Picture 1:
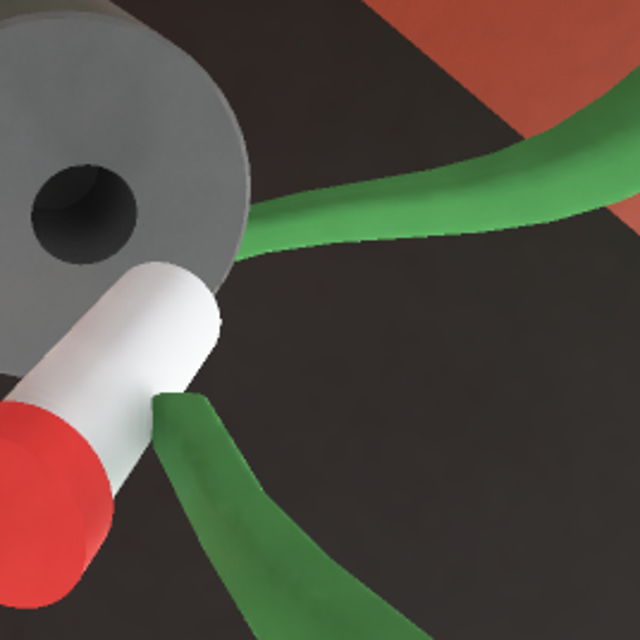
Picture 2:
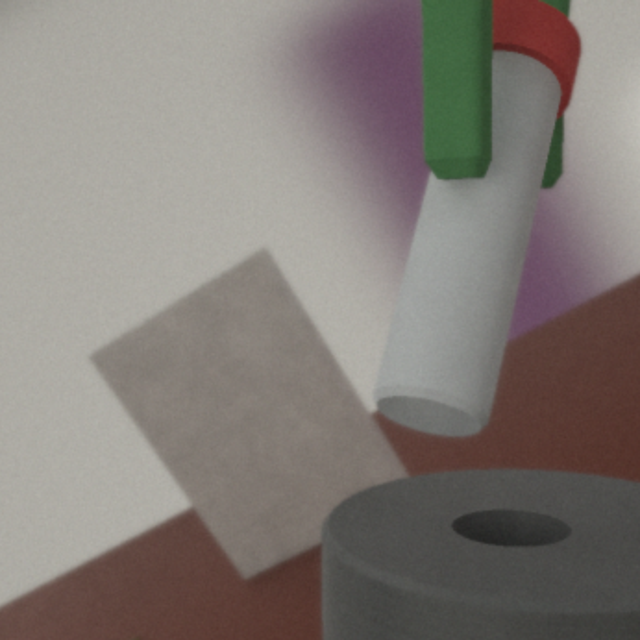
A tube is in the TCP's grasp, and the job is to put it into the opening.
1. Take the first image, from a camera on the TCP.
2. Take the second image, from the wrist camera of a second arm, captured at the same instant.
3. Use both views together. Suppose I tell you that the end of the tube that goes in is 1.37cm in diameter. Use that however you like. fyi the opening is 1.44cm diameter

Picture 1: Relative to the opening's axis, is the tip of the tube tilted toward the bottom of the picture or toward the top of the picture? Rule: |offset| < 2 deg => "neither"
neither

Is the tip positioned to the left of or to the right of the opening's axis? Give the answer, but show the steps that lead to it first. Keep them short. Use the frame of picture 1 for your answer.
Tip at (166, 311), opening at (84, 215)
Gap along the axis ≈ 14.2 mm
Pushed straight in, it lands at (137, 268)
Its miss has a component of 56.1 px to the right
Scale that way ≈ 7.33 px/mm
Offset = 56.1 / 7.33 = 7.7 mm
=> right

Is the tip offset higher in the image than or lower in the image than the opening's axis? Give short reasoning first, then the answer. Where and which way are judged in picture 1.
Tip at (166, 311), opening at (84, 215)
Gap along the axis ≈ 14.2 mm
Pushed straight in, it lands at (137, 268)
Its miss has a component of 53.8 px toward the bottom of the picture
Scale that way ≈ 6.91 px/mm
Offset = 53.8 / 6.91 = 7.8 mm
=> lower

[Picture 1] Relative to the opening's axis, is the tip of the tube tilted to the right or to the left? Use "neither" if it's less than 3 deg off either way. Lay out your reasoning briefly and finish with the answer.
Tip at (166, 311)
50 mm back along its center line: (8, 507)
If it were straight, that would be at (333, 556)
The difference has a component of 301.1 px to the left
At about 11.48 px/mm, that's 301.1 / 11.48 = 26.2 mm
Its rear end leans asin(26.2 / 50) = 32° that way, so its tip points to the right
=> right

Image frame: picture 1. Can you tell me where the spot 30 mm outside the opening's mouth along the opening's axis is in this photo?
(141, 304)

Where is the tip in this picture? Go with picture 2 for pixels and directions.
(428, 417)

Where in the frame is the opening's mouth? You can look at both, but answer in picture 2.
(511, 527)

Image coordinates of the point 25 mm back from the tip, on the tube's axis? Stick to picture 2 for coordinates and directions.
(473, 227)

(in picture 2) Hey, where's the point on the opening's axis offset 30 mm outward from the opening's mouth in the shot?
(519, 276)

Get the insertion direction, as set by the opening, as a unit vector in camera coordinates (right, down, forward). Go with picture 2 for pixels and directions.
[0.00, 0.98, 0.22]

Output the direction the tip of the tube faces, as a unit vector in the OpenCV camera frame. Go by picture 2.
[-0.24, 0.93, -0.27]

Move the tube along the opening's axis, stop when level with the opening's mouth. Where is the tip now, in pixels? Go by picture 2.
(426, 535)

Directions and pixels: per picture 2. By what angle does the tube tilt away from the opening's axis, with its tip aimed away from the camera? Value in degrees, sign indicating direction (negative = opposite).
-30
